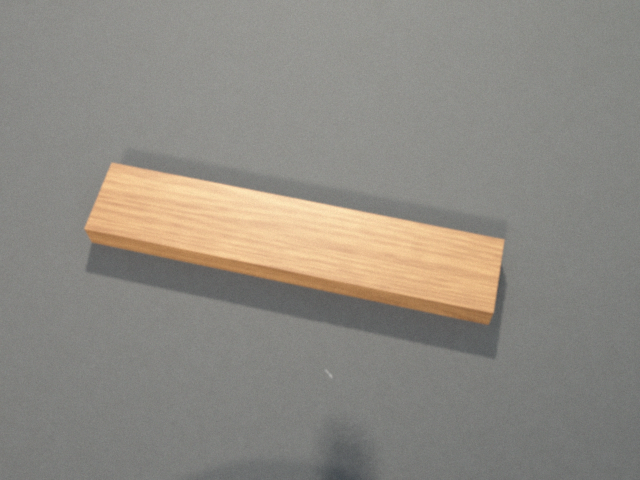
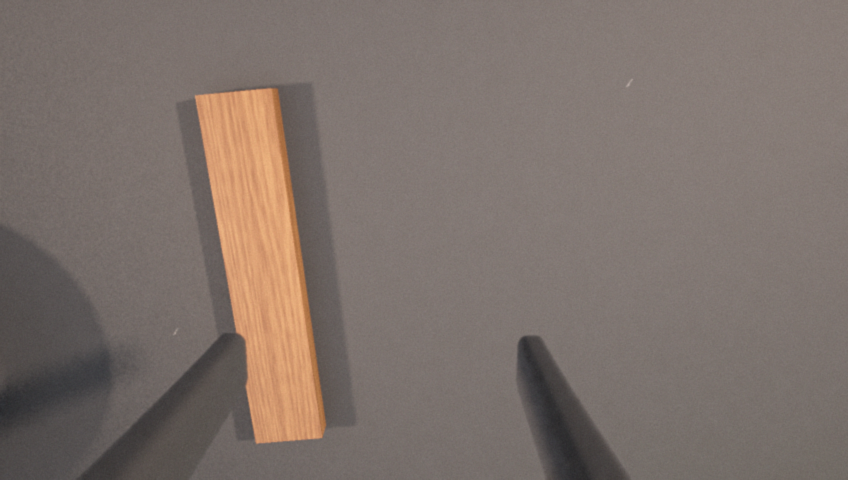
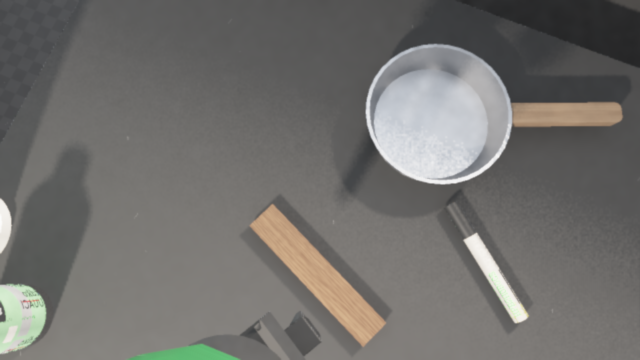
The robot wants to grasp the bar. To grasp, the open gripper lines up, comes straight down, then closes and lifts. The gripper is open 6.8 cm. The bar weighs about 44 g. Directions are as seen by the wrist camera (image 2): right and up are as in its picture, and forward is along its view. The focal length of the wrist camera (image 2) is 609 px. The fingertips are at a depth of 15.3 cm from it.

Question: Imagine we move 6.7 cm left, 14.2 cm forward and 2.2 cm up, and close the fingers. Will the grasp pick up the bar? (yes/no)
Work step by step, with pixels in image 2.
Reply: Open fingertips: [193, 256] and [333, 258]
Their height above the table: 0.6 cm
Way in: clear.
The fingers overlap it by 0.6 cm from their tips.
Width at the pads: 3.5 cm
Once gripped, the pads press on it about 5° from head-on.
Weight: about 44 g
Center of mass: [266, 274], 0.9 cm horizontally from the middle of where it's gripped
The pads can hold that.
Answer: yes

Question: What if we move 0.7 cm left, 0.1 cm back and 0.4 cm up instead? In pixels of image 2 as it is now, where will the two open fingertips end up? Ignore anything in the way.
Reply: [216, 342] and [488, 345]

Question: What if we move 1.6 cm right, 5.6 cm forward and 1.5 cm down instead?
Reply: [341, 371] and [538, 373]
